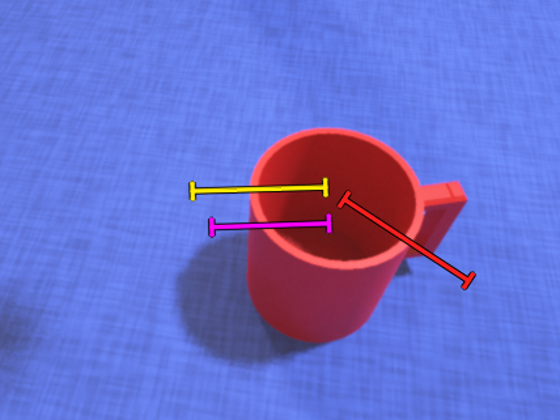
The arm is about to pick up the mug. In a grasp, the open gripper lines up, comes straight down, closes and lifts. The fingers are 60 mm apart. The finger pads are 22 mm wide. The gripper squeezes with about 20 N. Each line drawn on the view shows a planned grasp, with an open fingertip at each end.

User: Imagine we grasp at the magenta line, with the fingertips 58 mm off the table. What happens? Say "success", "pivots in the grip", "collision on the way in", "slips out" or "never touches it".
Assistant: success
